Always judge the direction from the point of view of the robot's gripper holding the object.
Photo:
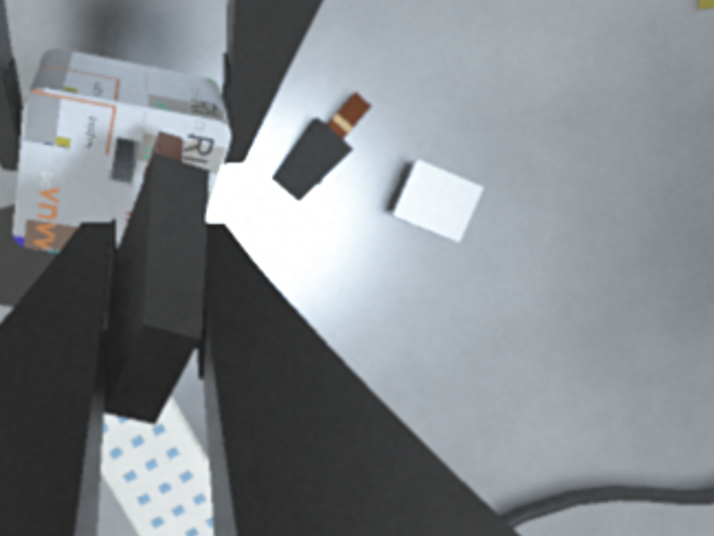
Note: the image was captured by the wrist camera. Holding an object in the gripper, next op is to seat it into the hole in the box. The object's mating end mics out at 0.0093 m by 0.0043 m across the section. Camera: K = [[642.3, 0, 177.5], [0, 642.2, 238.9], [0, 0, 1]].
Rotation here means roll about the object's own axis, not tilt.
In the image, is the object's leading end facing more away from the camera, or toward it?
Away
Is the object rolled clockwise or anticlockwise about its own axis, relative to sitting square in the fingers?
Clockwise
